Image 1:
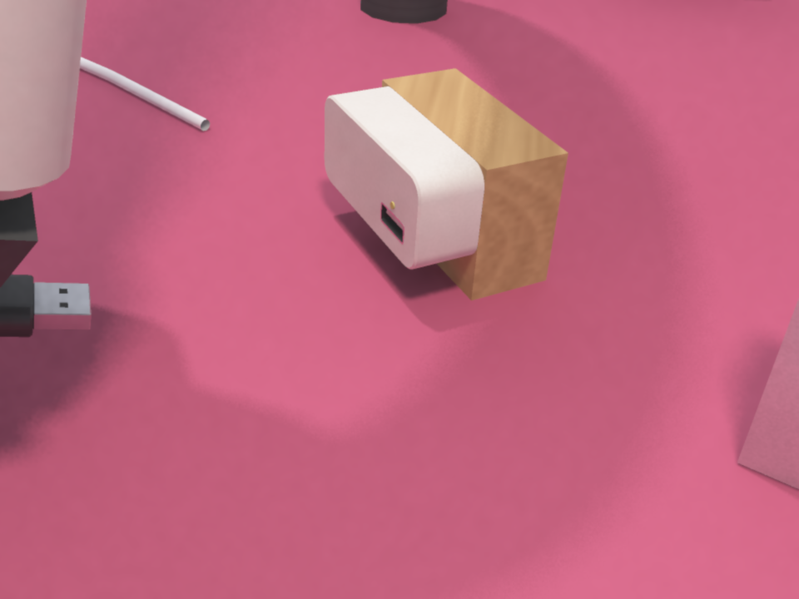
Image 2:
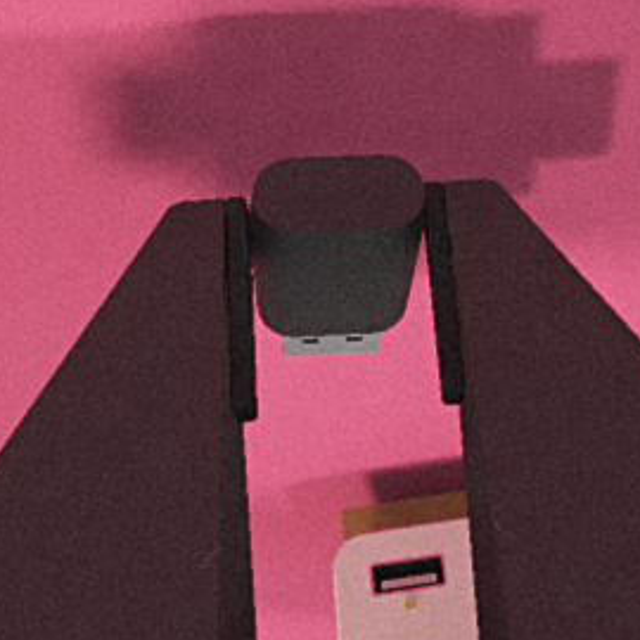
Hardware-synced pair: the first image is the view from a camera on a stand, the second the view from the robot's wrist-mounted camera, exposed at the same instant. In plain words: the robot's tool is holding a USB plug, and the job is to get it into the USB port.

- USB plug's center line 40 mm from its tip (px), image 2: (339, 194)
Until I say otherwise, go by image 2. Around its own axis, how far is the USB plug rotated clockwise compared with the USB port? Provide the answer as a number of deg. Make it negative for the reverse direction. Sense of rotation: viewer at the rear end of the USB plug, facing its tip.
+2
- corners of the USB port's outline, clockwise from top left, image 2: (371, 566), (441, 555), (444, 583), (373, 594)
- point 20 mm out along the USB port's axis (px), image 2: (393, 533)
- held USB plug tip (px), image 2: (330, 338)
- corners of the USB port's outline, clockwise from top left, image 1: (381, 203), (403, 226), (402, 243), (381, 219)
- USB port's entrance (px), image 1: (392, 222)
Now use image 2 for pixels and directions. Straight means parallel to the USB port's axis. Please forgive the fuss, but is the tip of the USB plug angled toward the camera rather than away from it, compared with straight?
No
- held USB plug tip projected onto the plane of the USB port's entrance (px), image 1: (391, 236)
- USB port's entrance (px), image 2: (407, 574)
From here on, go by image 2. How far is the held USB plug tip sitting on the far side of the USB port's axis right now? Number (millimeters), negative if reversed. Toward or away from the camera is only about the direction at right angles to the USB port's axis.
+4.0
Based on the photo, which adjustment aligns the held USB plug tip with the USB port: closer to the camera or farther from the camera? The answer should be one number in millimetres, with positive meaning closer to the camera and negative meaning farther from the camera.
+4.0
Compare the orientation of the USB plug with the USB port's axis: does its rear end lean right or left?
right
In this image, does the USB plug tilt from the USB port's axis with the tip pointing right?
no
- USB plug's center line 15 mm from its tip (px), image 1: (18, 305)
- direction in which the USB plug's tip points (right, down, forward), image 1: [0.93, 0.02, 0.37]
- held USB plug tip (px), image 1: (89, 306)
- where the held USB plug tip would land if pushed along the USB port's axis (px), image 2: (404, 552)
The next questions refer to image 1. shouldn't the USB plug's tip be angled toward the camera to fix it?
no
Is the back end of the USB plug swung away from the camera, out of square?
Yes
